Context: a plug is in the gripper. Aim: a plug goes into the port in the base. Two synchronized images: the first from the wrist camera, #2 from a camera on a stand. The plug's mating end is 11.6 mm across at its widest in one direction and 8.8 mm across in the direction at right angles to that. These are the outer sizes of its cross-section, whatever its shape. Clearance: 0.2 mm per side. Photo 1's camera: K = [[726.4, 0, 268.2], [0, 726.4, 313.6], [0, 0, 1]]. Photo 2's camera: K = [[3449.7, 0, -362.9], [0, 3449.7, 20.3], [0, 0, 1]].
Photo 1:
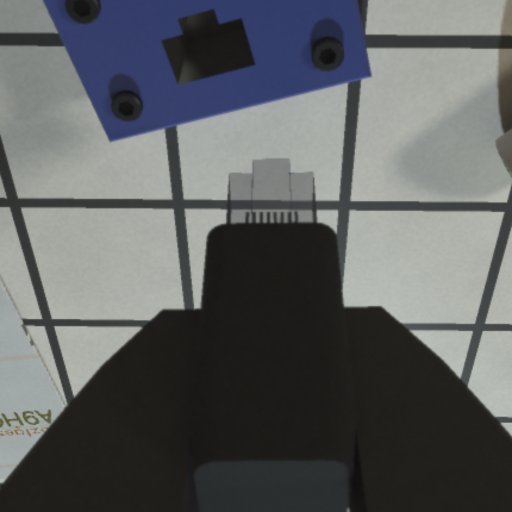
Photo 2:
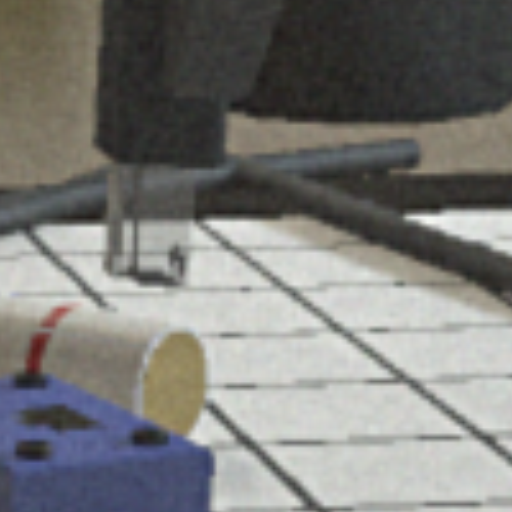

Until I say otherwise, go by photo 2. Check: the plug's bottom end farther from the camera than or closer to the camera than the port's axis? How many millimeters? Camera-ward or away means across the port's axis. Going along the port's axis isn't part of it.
12.0 mm farther
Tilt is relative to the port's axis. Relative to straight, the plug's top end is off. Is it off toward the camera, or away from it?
away
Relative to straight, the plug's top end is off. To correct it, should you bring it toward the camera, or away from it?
toward
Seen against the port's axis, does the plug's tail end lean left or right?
right
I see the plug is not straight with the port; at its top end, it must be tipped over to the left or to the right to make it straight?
It must be tipped to the left.
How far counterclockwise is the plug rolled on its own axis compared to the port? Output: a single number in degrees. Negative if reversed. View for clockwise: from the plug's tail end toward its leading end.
-14.8
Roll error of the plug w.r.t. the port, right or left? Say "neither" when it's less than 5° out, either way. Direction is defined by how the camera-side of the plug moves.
left
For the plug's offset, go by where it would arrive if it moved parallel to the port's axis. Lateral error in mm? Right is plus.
11.0 mm
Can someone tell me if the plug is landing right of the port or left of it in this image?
It's landing right of it.
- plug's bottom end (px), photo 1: (271, 191)
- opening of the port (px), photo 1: (208, 52)
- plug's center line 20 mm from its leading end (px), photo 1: (272, 290)
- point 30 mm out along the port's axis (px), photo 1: (187, 162)
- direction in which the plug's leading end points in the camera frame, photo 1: [0.00, -0.72, 0.69]
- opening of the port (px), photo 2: (59, 418)
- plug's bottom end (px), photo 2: (150, 277)
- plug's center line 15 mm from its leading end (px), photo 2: (158, 158)
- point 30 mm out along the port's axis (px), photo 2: (60, 175)
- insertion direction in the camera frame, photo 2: [0.01, 0.99, 0.14]
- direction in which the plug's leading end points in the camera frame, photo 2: [-0.04, 0.99, 0.11]
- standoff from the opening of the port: 15.1 mm
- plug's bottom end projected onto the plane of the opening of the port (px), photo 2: (150, 395)
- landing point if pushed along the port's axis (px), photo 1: (273, 137)
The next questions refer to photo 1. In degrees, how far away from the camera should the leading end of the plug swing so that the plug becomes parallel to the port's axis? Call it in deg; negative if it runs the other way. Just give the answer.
3.1
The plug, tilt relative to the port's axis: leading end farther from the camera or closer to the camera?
closer
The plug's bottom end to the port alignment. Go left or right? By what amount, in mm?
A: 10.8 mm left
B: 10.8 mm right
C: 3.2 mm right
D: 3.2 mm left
A
